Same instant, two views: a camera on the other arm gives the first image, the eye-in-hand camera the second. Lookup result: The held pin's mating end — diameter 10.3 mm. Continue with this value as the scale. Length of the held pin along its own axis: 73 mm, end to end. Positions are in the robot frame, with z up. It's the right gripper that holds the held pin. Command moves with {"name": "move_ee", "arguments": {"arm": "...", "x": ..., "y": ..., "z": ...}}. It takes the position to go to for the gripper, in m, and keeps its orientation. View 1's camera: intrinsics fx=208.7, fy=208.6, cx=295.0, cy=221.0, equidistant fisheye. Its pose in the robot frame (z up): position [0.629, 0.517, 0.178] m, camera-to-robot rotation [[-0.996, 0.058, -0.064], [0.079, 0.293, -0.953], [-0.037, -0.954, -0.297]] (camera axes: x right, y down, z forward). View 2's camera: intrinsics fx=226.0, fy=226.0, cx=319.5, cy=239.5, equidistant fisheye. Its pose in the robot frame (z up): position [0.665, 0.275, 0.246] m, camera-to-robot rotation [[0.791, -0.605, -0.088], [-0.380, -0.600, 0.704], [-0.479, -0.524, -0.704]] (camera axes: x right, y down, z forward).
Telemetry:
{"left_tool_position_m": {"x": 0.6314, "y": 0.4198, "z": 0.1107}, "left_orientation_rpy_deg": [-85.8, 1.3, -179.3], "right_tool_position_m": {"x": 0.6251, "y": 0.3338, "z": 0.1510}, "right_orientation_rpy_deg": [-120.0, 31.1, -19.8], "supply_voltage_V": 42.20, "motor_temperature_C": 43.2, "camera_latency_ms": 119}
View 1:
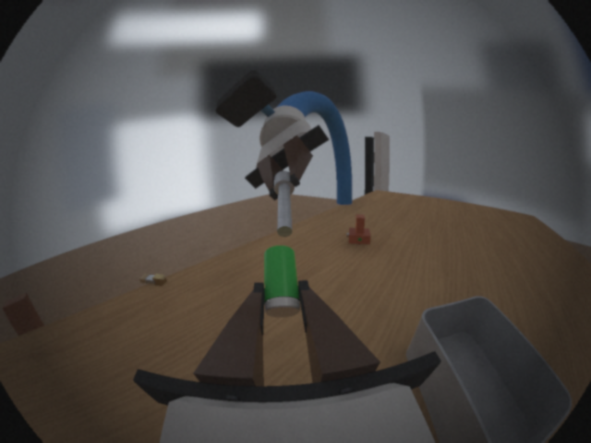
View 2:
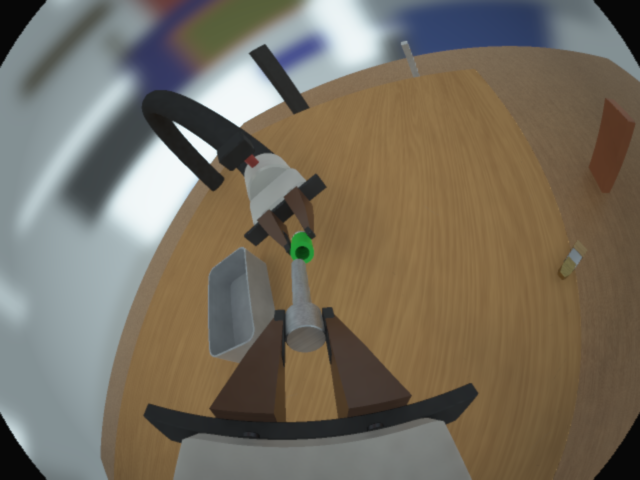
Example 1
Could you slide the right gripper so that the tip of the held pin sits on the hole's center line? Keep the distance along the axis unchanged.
{"name": "move_ee", "arguments": {"arm": "right", "x": 0.6294, "y": 0.3339, "z": 0.1512}}
